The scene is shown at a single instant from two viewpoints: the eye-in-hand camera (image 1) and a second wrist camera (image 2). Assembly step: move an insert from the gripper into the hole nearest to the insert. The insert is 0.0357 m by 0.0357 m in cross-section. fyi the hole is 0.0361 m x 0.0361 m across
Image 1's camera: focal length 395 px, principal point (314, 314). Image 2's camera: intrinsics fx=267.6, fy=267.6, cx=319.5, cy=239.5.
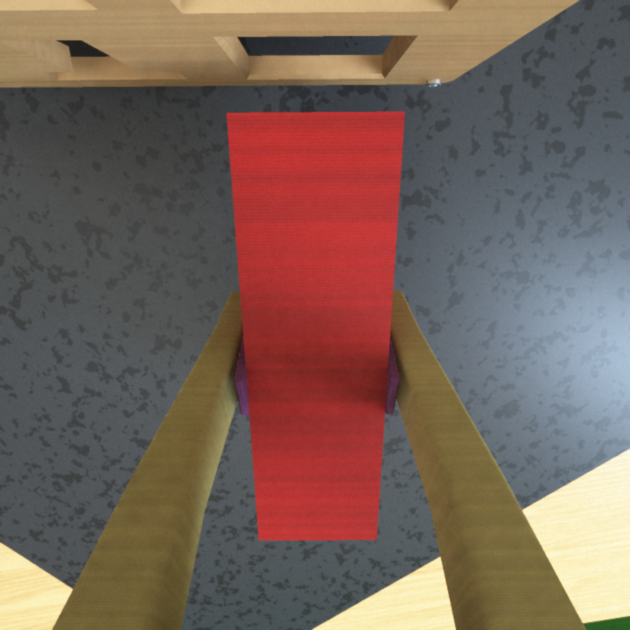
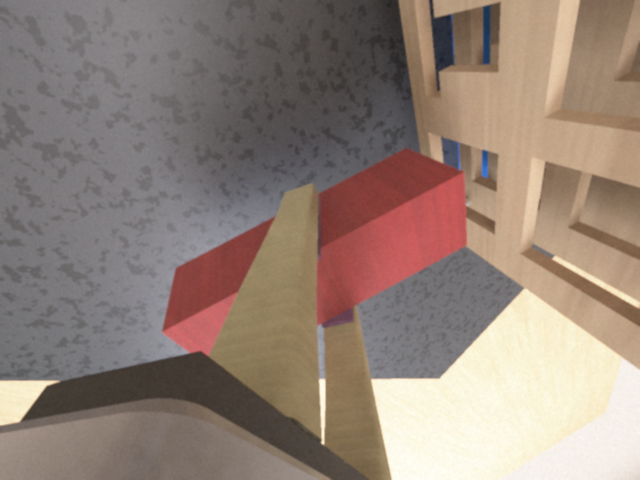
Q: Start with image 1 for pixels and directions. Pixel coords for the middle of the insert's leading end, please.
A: (315, 121)

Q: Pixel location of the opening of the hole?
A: (315, 61)

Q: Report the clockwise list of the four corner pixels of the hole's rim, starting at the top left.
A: (219, 38), (411, 37), (381, 77), (249, 78)

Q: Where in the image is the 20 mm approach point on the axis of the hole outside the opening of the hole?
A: (316, 155)

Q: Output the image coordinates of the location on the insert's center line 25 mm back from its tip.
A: (316, 226)

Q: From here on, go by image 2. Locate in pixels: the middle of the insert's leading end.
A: (435, 194)

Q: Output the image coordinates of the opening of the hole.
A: (460, 181)

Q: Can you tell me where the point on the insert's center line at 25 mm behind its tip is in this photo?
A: (386, 221)

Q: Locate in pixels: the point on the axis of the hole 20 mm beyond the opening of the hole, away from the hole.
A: (421, 202)

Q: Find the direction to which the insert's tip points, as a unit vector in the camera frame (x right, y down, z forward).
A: [0.88, -0.47, 0.04]

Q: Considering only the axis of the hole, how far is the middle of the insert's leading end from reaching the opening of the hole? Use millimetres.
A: 13 mm

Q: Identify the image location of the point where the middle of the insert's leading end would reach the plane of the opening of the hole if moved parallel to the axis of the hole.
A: (460, 181)

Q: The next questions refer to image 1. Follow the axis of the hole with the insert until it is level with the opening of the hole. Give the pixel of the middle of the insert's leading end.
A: (315, 61)

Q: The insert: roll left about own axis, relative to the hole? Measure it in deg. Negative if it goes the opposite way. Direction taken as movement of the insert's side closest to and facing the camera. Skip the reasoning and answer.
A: 0

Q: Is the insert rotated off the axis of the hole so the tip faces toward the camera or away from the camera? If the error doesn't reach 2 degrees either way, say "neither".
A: neither
